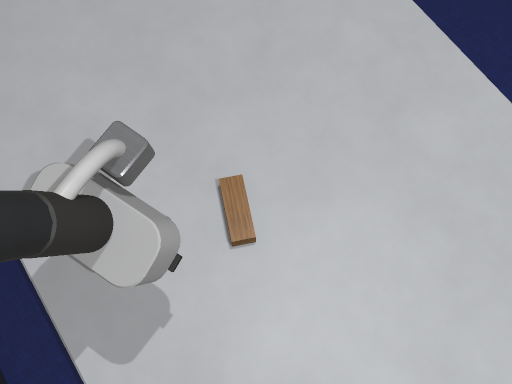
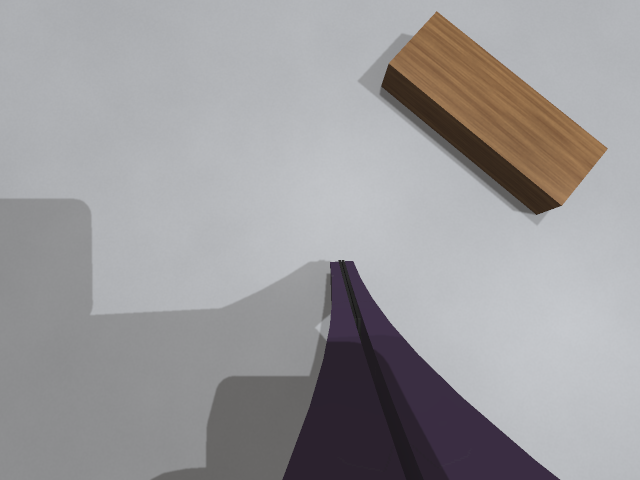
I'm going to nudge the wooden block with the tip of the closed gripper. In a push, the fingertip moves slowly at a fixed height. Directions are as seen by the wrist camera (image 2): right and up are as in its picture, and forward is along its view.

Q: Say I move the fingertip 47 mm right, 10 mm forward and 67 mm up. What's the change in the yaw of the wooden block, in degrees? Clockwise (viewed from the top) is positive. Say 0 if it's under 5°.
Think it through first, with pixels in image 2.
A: The push goes from [341, 282] to [486, 73].
In image 2, it goes mostly up.
The center of mass is at [487, 115].
The push's line passes left of the center of mass.
Pushing up, left of the center of mass, turns it clockwise.
Answer: 44
